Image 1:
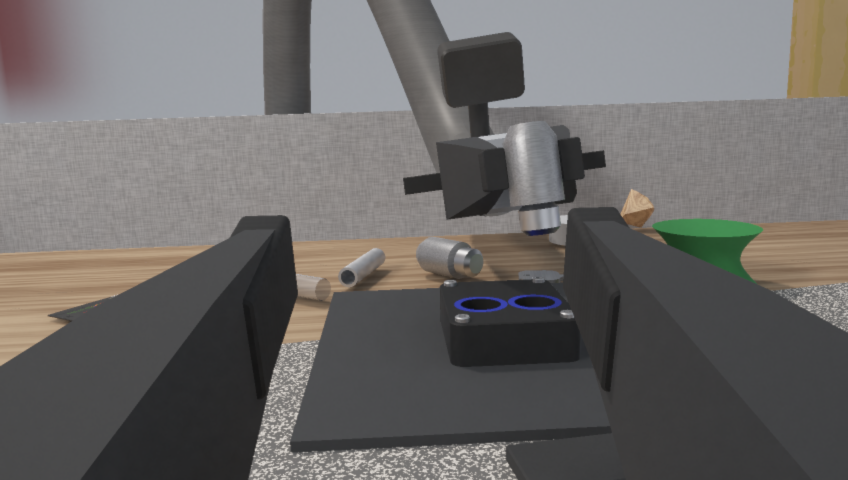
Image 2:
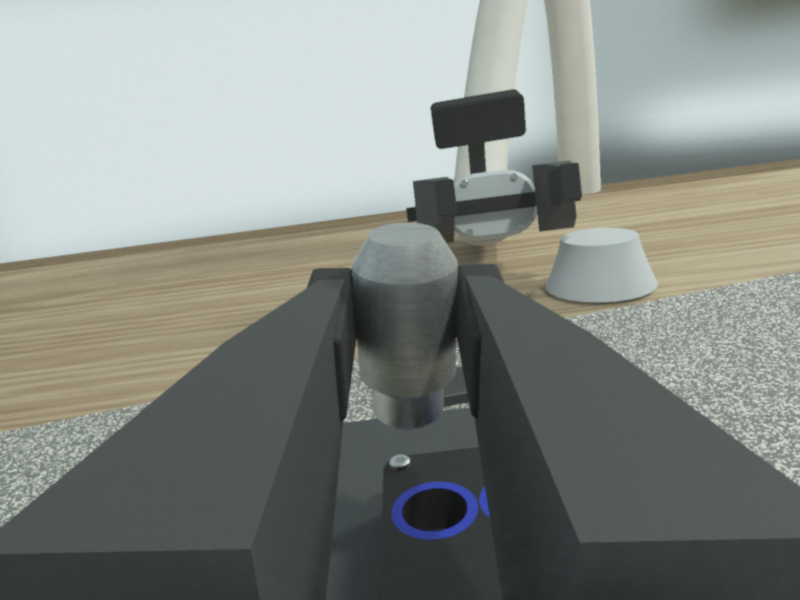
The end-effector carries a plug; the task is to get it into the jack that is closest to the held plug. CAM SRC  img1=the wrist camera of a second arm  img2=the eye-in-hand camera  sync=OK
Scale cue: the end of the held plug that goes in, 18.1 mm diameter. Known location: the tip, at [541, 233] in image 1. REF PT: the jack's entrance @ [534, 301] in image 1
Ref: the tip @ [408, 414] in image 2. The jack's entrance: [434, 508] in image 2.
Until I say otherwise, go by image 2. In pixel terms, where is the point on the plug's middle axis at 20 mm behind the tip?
[406, 347]
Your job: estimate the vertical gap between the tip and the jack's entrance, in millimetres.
30.9
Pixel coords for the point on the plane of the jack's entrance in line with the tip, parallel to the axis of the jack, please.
[422, 515]
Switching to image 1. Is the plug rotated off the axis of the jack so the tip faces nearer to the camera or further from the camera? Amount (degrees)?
7° nearer
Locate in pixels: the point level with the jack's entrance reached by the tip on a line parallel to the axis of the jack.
[541, 300]
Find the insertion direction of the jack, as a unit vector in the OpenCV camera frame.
[0.03, 0.98, 0.19]
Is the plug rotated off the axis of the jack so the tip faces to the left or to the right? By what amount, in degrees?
7° right
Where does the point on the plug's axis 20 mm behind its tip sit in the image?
[535, 189]
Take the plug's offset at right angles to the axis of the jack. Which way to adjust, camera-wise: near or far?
Near.
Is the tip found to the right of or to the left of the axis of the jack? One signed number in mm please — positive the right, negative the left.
3.0
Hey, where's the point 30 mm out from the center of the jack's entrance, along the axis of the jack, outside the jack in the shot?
[534, 236]
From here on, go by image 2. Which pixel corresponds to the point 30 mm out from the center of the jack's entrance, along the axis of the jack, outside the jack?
[421, 412]
